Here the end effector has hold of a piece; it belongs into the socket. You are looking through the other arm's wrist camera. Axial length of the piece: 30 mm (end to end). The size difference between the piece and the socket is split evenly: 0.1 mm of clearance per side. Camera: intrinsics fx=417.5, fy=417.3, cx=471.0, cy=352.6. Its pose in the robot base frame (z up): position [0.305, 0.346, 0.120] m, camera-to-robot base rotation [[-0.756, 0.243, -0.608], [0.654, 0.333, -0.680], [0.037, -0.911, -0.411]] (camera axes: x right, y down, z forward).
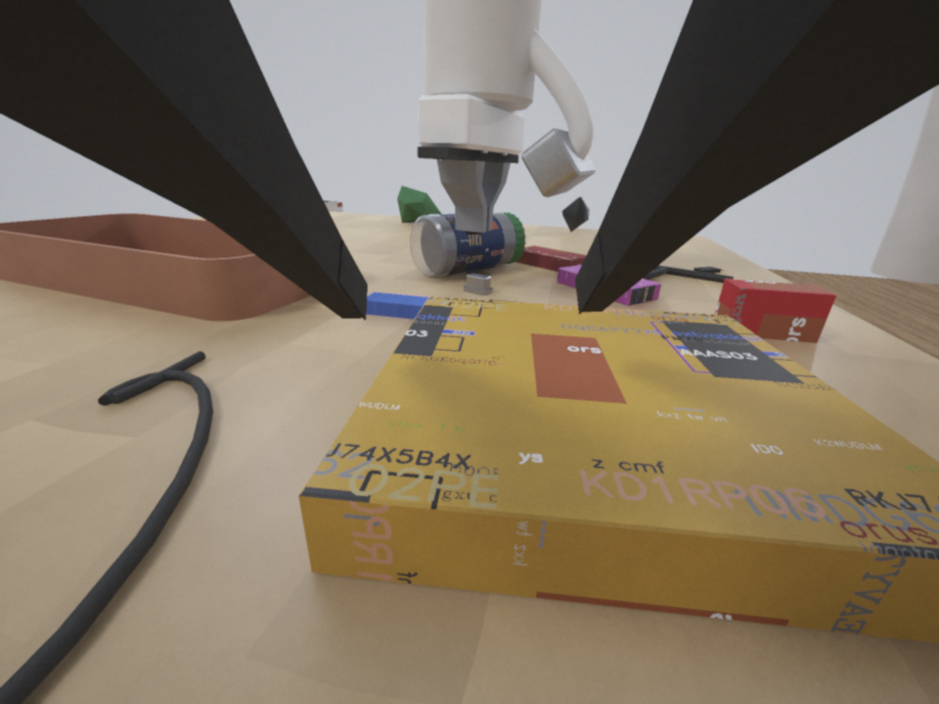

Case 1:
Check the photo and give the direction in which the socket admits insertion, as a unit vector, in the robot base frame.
[0.00, 0.00, -1.00]

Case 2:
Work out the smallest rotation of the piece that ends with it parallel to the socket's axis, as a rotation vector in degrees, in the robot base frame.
[-5, -4, 0]

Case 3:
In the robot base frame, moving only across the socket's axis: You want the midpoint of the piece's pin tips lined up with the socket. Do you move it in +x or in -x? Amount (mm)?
1.0 mm -x

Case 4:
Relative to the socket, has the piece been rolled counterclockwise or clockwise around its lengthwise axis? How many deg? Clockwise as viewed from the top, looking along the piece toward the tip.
Unclear from this view: probably between 1 degree clockwise and 38 degrees counterclockwise. I'd look again from closer, or from another side.

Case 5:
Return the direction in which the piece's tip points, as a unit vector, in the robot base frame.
[-0.06, 0.09, -0.99]

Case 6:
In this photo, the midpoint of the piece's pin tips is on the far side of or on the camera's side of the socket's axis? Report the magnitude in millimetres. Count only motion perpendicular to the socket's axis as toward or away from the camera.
Can't tell exactly from this view: somewhere between 1.0 mm to the camera's side and 12.0 mm to the far side. I'd look again from closer, or from another side.

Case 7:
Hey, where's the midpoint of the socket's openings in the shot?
[478, 275]

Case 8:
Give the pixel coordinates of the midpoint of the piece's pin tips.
[475, 245]

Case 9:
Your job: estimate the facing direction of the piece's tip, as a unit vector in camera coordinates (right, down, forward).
[0.07, 0.92, 0.39]

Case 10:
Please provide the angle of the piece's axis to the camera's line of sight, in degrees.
82

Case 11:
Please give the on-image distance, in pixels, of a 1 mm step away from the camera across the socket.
0.3

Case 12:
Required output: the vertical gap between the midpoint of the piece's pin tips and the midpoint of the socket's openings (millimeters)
21.3

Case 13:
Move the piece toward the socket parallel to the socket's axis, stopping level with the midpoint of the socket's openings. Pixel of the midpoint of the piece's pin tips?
[474, 274]
